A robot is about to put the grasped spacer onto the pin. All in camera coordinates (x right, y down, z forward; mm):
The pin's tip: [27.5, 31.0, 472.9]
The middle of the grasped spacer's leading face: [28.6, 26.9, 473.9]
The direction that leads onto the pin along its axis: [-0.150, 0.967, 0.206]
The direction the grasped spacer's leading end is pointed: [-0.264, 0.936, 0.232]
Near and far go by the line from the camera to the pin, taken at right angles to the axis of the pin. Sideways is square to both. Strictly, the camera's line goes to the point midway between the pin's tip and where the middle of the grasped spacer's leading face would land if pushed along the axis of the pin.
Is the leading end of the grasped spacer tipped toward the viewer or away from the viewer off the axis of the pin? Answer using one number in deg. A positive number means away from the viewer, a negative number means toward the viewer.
1

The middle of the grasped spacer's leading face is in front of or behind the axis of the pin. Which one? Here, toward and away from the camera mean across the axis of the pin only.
behind

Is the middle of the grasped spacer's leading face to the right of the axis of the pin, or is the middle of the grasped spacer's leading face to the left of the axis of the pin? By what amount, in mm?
0 mm

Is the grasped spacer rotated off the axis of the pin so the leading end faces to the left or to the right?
left
